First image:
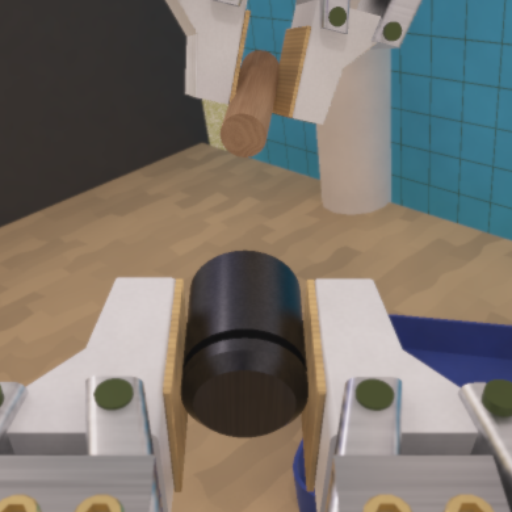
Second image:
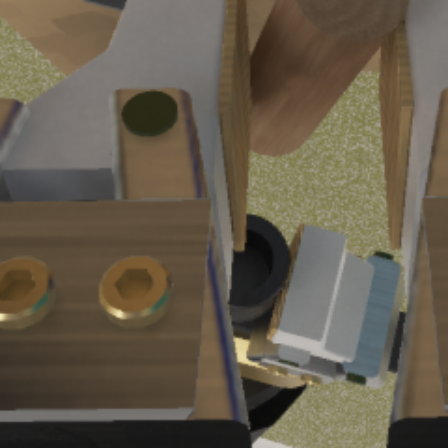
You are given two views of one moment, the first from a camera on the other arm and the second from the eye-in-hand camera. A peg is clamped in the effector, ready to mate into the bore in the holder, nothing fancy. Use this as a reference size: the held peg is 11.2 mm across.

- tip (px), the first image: [243, 136]
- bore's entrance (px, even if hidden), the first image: [245, 293]
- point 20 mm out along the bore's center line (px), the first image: [245, 223]
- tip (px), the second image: [271, 113]
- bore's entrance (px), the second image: [243, 259]
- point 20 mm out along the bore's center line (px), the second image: [247, 240]
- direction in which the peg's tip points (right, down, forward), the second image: [-0.22, 0.36, 0.91]
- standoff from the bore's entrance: 67.8 mm
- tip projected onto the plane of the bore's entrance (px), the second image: [250, 220]
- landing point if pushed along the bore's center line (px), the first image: [241, 327]

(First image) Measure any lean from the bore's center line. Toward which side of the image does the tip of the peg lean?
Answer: Left

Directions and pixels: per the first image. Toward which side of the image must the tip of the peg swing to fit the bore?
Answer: Right

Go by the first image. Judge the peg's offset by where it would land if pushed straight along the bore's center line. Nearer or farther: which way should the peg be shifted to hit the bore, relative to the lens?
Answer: Nearer

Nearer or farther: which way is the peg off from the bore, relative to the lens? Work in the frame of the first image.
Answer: Farther

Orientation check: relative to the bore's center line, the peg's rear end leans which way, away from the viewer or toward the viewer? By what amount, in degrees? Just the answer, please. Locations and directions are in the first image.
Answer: away, 1°

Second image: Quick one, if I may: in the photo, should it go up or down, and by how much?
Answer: Down, 7.4 mm
